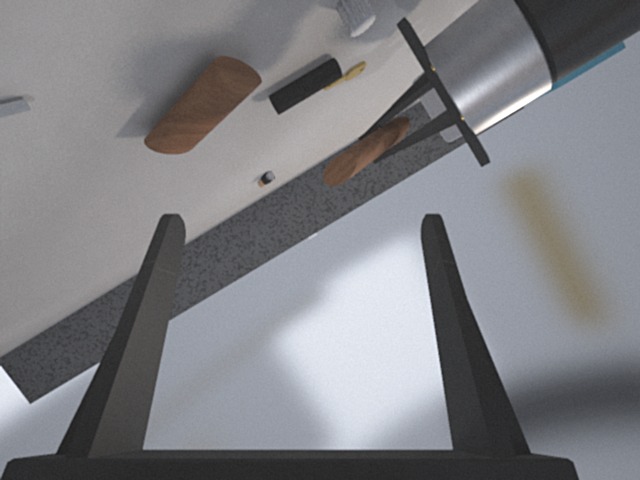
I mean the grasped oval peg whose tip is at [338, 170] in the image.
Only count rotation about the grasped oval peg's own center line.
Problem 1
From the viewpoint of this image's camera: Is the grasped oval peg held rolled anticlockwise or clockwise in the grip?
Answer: Anticlockwise

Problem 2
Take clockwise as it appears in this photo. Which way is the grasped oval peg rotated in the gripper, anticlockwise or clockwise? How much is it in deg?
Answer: Anticlockwise, 4 deg

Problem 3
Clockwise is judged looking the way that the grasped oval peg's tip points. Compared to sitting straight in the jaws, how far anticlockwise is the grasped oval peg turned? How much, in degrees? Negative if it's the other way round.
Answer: -4

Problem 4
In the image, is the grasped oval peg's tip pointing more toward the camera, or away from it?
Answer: Toward
